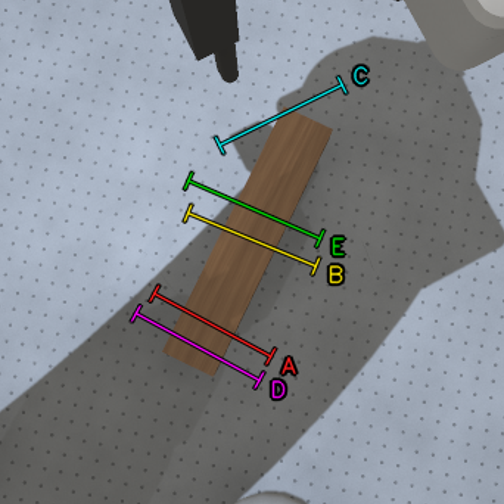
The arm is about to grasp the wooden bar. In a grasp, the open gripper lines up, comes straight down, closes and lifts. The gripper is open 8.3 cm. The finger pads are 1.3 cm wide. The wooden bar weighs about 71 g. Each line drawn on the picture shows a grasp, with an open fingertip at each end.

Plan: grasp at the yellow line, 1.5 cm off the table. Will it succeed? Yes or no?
Yes
